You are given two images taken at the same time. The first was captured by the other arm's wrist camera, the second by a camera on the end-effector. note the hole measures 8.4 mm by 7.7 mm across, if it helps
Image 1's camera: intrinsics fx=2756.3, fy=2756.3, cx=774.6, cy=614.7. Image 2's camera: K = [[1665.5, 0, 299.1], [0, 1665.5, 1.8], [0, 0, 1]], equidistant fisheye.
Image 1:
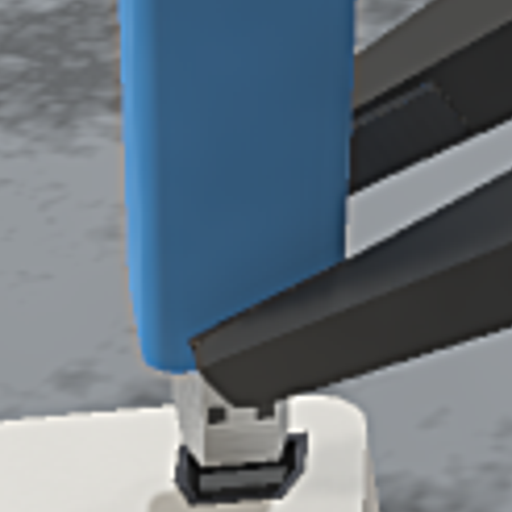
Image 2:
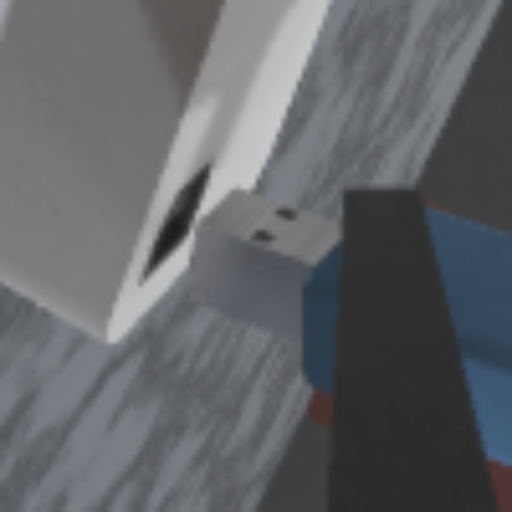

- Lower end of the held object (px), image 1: (233, 430)
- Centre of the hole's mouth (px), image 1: (240, 469)
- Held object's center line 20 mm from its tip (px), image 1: (234, 234)
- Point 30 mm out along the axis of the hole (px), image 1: (173, 108)
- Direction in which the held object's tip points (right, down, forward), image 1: [-0.15, 0.64, 0.75]
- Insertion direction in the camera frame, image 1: [0.04, 0.81, 0.58]
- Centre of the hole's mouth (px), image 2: (179, 218)
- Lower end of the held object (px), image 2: (216, 239)
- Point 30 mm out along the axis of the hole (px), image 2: (505, 391)
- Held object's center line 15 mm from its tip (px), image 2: (377, 299)
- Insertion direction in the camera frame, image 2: [-0.88, -0.44, 0.20]
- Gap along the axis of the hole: 3.5 mm
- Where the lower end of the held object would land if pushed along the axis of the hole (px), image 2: (178, 218)
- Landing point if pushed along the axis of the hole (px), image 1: (241, 469)

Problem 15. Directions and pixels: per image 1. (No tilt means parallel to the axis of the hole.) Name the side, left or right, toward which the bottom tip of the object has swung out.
left

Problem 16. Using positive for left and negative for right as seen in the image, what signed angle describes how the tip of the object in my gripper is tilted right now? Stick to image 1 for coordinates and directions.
7°

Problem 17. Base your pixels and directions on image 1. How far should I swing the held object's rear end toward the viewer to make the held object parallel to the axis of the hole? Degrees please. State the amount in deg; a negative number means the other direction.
-17

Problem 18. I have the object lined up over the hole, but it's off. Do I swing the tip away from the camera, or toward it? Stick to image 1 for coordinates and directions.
Toward the camera.

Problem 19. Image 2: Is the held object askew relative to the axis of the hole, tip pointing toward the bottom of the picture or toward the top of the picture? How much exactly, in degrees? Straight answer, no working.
7° down

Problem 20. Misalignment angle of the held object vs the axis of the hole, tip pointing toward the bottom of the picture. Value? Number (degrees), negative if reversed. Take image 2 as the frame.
7
